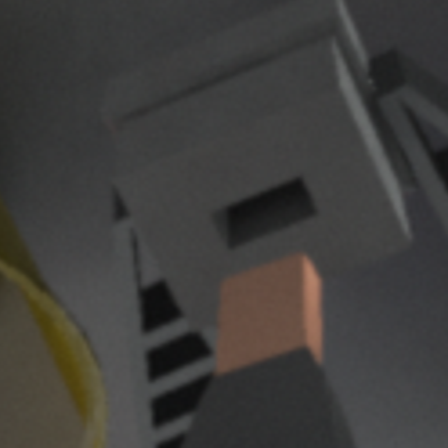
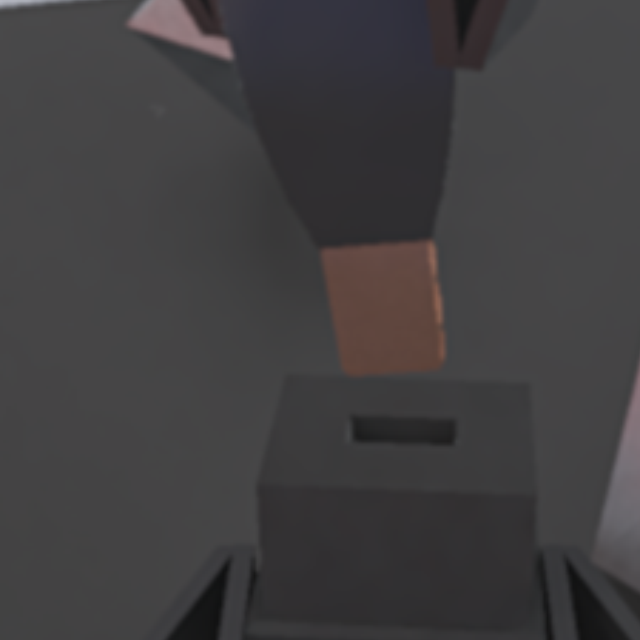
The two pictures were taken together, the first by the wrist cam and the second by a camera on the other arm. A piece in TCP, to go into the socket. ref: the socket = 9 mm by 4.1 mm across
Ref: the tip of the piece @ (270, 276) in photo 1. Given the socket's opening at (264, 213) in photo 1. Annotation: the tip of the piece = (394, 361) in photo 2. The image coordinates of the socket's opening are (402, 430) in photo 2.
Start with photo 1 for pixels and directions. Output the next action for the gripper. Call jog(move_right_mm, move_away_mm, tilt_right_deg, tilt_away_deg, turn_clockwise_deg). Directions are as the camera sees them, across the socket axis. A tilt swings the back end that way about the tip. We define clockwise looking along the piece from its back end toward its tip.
jog(-0.3, -2.3, 2, -12, 1)
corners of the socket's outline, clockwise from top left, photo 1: (208, 213), (301, 175), (319, 214), (227, 251)
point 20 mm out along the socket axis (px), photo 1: (268, 323)
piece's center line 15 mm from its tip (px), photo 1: (268, 398)
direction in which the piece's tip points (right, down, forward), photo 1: [0.01, -0.61, 0.80]
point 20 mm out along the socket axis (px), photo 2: (404, 206)
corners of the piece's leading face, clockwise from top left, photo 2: (351, 354), (439, 348), (438, 369), (349, 375)
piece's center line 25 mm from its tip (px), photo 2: (351, 72)
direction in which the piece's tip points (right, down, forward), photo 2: [0.11, 0.78, 0.61]
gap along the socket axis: 0.77 cm
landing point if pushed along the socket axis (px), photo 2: (394, 444)
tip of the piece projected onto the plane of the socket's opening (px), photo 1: (268, 236)
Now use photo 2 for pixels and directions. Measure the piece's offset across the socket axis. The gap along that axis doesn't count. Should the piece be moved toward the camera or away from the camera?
away from the camera
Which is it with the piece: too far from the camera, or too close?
Too close to the camera, 2.2 mm.
